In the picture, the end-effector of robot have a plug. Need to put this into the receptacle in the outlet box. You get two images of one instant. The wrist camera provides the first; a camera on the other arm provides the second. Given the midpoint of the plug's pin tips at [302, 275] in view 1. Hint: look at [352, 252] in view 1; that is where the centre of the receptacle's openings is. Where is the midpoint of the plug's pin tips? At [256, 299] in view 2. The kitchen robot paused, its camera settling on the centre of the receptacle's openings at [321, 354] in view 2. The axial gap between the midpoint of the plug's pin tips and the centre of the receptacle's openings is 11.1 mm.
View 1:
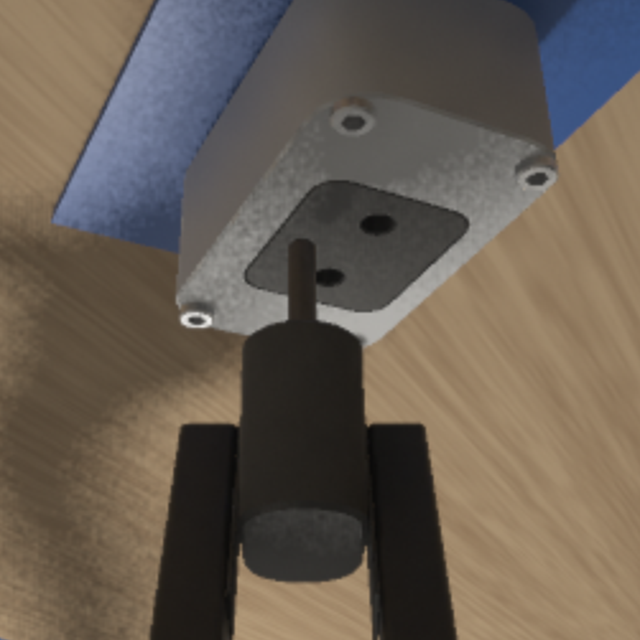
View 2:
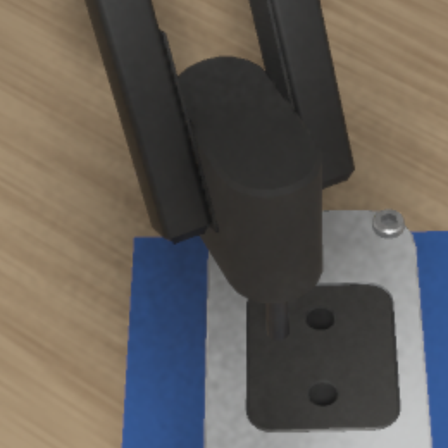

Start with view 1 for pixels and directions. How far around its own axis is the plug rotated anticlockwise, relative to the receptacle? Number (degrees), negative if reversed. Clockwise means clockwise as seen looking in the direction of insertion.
25

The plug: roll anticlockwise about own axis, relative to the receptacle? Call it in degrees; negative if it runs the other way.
25

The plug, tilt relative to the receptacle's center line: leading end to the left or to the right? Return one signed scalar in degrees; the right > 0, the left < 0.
0

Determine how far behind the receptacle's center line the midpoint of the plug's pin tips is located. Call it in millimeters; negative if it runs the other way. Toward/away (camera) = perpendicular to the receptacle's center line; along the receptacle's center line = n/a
-10.3

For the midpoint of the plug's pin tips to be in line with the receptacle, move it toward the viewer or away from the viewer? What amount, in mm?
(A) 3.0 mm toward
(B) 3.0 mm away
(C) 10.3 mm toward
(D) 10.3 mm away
D
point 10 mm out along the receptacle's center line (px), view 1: [353, 300]
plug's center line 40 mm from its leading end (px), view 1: [302, 509]
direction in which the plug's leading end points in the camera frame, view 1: [0.00, -0.85, 0.52]
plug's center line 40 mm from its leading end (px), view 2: [246, 147]
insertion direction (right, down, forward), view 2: [-0.01, 0.54, 0.84]
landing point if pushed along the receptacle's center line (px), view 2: [259, 335]
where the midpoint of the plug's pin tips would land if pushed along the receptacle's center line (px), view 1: [301, 220]

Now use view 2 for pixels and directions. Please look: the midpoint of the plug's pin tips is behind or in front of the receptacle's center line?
behind

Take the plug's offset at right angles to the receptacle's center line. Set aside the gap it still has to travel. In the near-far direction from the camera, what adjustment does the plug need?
Move it nearer the camera.
